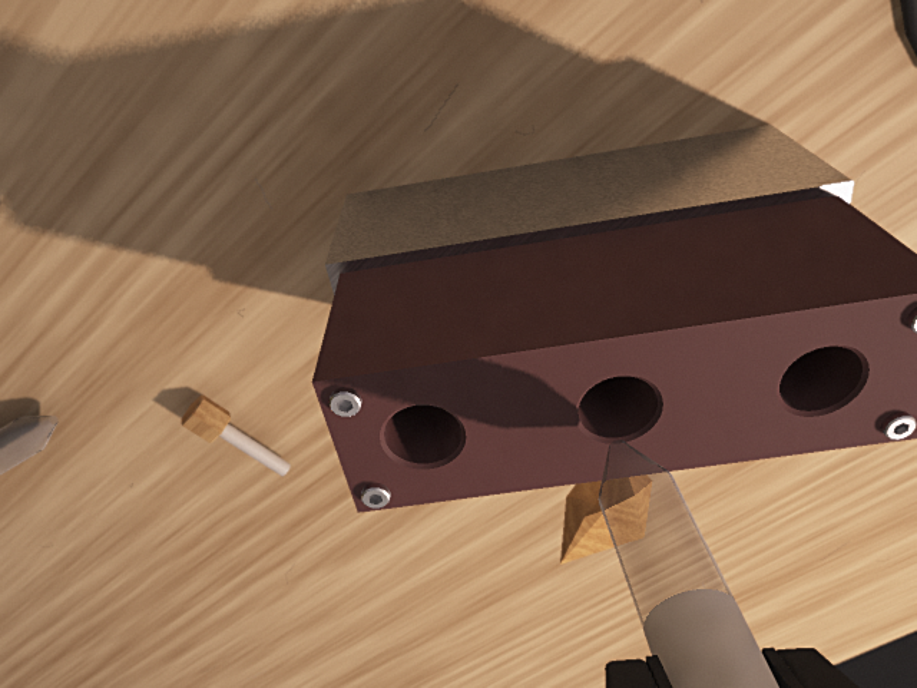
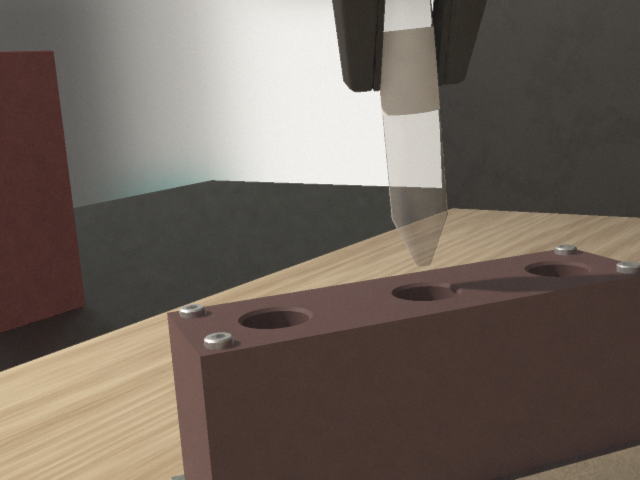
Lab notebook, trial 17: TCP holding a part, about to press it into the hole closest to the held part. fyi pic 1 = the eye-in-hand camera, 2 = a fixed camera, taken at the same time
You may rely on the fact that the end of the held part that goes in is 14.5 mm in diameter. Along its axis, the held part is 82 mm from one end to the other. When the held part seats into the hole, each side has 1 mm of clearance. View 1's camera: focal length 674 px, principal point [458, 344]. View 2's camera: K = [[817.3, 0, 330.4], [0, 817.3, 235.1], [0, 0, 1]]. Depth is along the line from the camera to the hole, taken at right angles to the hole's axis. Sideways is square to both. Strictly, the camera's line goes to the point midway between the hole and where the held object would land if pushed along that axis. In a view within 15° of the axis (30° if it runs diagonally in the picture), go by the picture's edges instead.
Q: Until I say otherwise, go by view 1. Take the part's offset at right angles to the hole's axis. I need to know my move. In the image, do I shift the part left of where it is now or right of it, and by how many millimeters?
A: Right of it, 2.6 mm
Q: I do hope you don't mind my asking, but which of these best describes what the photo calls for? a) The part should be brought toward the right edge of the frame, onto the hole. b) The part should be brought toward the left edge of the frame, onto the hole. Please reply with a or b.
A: a
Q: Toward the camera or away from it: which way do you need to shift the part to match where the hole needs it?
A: Toward
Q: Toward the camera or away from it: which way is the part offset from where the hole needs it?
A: Away
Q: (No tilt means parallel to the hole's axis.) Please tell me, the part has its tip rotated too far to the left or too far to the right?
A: Too far to the left.
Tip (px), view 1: [617, 446]
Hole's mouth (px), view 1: [618, 410]
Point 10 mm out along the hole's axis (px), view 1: [630, 443]
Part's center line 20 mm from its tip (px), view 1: [648, 520]
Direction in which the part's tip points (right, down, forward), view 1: [-0.08, -0.53, 0.85]
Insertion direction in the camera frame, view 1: [-0.03, -0.55, 0.83]
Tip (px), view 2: [423, 264]
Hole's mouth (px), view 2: [426, 291]
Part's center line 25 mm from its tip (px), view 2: [415, 171]
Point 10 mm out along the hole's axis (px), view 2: [424, 253]
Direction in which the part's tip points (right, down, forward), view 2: [0.11, 0.97, 0.23]
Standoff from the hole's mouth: 6.1 mm
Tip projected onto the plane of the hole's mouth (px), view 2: [424, 286]
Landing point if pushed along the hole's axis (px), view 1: [611, 427]
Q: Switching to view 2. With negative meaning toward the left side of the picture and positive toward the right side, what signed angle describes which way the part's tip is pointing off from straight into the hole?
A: +2°
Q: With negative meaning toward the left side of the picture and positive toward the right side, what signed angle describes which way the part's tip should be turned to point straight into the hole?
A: -2°
